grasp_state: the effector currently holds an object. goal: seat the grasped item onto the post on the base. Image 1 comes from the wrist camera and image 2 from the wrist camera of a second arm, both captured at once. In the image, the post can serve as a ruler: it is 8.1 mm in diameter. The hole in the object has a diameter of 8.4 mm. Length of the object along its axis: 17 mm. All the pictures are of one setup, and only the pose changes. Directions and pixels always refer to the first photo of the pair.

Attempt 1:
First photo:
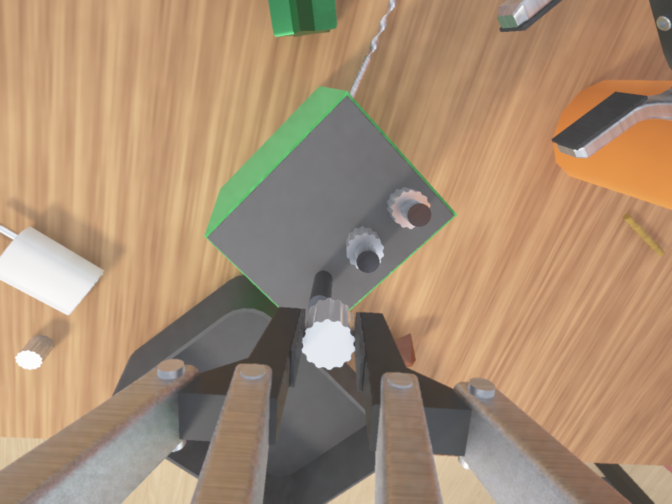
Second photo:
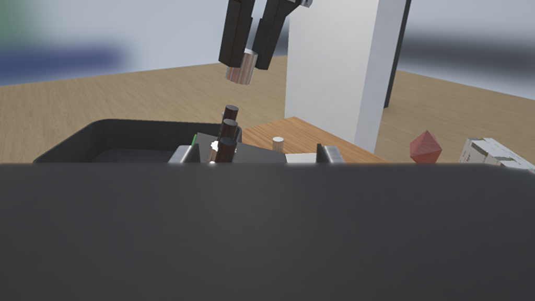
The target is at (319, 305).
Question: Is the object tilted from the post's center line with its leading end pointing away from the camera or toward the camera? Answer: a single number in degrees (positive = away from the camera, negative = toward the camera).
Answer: 0

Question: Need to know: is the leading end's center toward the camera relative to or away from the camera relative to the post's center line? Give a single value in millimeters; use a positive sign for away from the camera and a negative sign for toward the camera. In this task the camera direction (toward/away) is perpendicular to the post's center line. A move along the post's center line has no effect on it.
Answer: -3
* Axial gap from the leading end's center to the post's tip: 18 mm

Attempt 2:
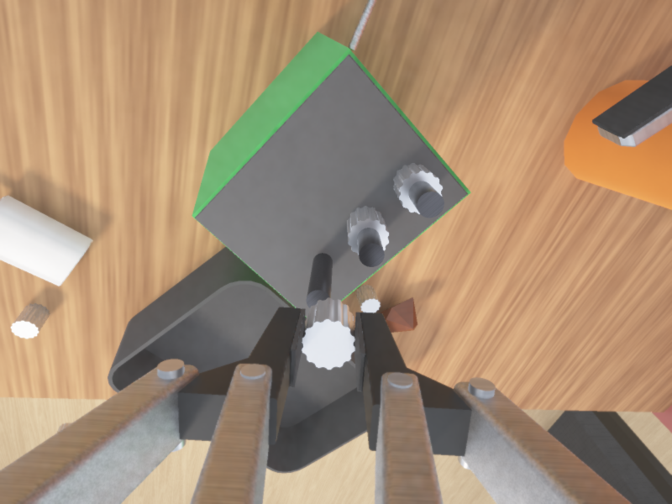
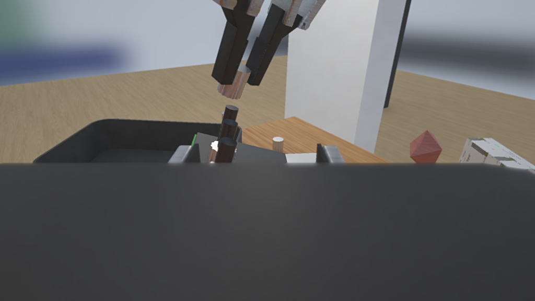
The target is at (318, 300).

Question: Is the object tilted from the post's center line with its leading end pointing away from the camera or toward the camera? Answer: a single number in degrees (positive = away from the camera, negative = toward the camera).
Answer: 9

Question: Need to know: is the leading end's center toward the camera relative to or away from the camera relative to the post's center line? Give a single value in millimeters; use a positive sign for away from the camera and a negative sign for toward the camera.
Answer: 2
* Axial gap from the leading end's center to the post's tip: 9 mm

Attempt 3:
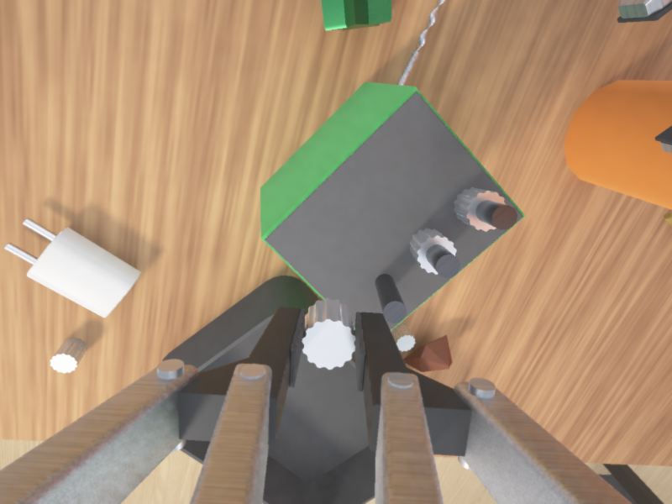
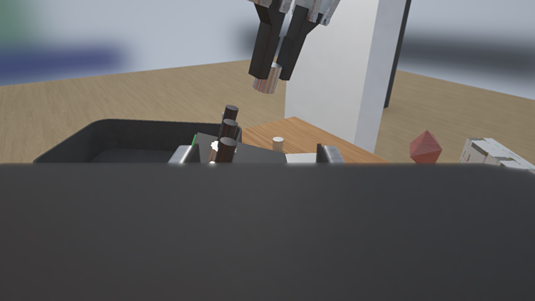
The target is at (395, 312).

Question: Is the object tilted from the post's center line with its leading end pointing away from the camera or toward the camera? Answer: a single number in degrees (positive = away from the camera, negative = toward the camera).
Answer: 0

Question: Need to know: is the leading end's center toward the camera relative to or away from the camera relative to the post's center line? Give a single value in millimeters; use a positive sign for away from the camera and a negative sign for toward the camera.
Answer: -6
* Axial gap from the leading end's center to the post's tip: 12 mm

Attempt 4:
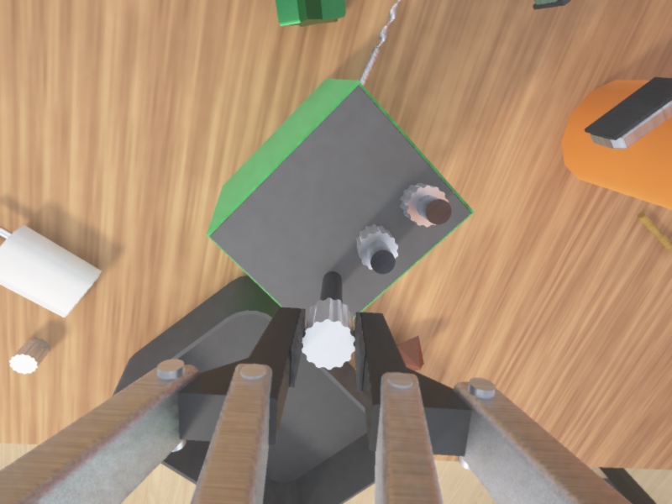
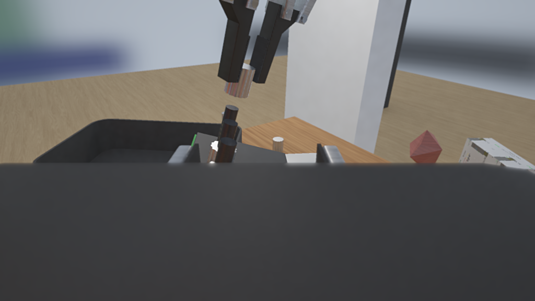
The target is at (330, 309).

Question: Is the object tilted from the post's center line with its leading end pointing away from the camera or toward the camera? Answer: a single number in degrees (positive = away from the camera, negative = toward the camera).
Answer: 0

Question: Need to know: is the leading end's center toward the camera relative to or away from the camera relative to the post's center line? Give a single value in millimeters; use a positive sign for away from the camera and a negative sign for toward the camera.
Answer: 0
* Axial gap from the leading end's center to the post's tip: 9 mm

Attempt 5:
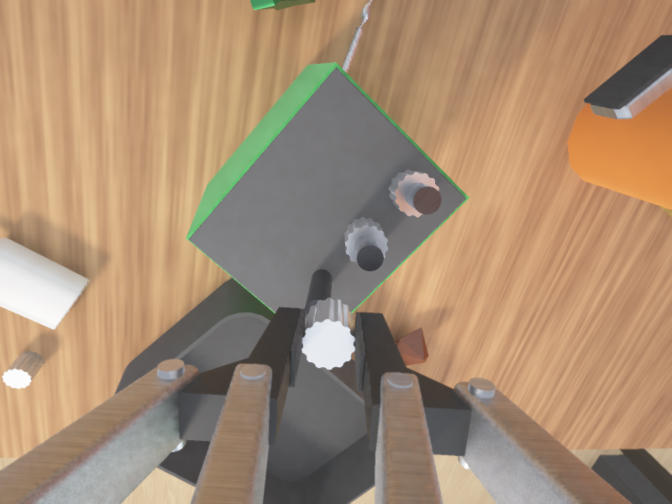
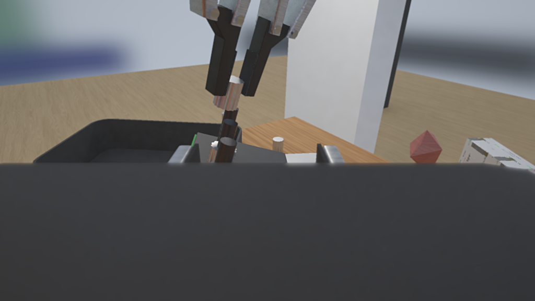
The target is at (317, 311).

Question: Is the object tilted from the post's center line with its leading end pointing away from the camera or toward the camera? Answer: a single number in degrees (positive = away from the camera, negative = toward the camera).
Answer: 1

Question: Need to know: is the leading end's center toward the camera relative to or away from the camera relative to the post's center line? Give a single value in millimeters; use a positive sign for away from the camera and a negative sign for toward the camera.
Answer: 2
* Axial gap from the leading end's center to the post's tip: 0 mm
